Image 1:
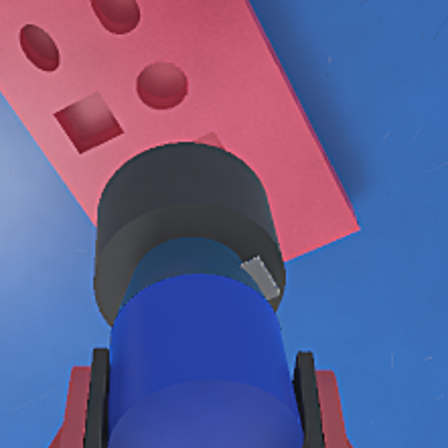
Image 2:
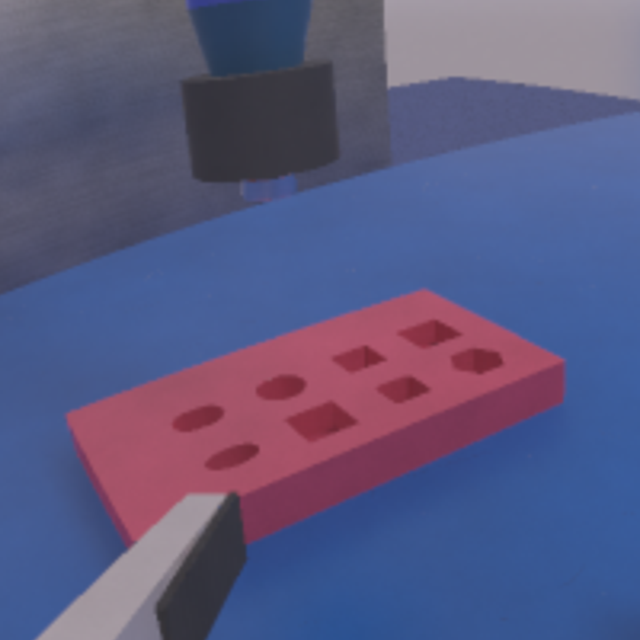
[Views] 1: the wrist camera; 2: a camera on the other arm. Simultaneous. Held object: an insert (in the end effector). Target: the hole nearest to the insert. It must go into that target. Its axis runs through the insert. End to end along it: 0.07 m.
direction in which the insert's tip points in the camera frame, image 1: [-0.03, -0.55, 0.84]
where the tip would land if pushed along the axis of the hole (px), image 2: (293, 378)
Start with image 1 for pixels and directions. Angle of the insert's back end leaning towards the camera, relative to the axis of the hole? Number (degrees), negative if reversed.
0
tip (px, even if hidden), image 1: (181, 199)
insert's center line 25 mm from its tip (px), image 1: (188, 269)
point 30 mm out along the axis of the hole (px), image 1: (161, 142)
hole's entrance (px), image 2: (281, 387)
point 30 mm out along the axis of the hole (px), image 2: (264, 277)
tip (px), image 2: (269, 195)
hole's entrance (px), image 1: (162, 86)
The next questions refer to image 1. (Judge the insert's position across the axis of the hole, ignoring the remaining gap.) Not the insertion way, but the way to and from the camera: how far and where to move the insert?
3 mm closer to the camera
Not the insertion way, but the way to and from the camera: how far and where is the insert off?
3 mm too far from the camera
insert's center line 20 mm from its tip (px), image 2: (260, 111)
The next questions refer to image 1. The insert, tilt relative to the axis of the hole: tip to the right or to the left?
left
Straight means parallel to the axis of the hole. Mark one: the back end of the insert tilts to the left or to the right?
right
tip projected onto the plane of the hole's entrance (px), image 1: (178, 98)
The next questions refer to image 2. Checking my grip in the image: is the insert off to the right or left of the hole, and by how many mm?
Right, 4 mm
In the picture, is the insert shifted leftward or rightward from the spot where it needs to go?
It's shifted rightward.
